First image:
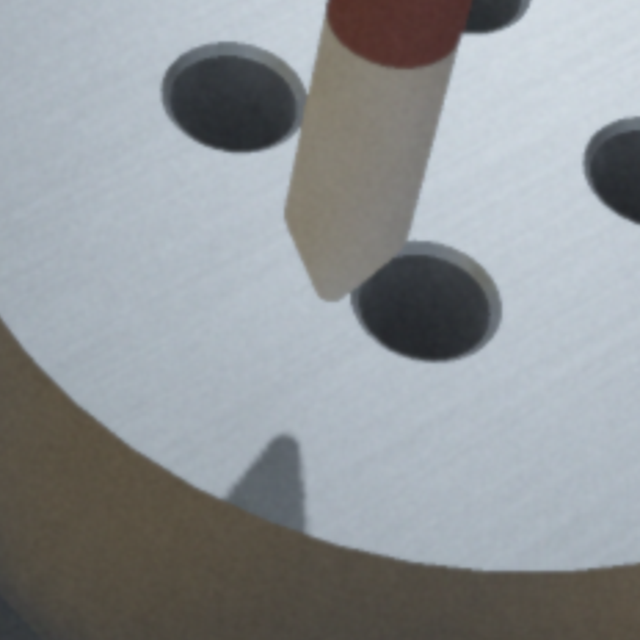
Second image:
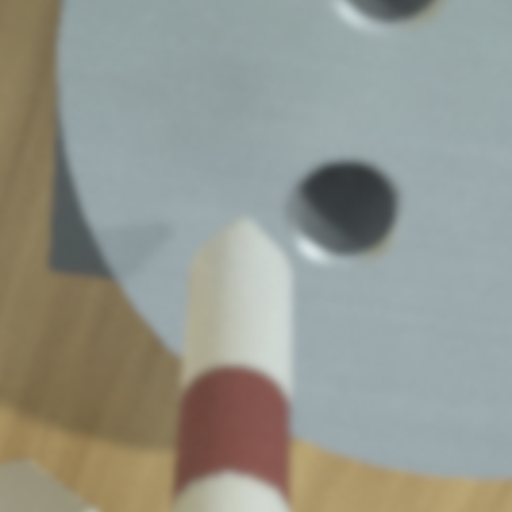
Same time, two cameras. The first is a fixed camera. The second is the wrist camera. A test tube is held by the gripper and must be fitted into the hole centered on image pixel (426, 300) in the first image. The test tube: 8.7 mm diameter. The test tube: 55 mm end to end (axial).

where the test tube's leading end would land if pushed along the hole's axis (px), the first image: [317, 349]
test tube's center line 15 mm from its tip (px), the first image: [363, 148]
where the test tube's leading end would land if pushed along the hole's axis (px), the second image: [245, 190]
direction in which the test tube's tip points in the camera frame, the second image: [-0.03, -0.69, 0.72]
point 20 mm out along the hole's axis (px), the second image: [347, 334]
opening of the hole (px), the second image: [345, 213]

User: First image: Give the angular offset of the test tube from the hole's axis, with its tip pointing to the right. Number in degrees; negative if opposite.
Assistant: -0.4

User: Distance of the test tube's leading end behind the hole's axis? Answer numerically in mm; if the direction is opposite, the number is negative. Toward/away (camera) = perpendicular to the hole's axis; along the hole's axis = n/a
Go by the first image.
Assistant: -6.8

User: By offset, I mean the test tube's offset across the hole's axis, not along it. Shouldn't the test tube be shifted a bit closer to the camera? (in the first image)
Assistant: No
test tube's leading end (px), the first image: [330, 290]
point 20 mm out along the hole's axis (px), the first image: [475, 120]
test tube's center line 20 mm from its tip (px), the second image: [237, 356]
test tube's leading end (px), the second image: [242, 228]
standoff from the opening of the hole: 6.9 mm
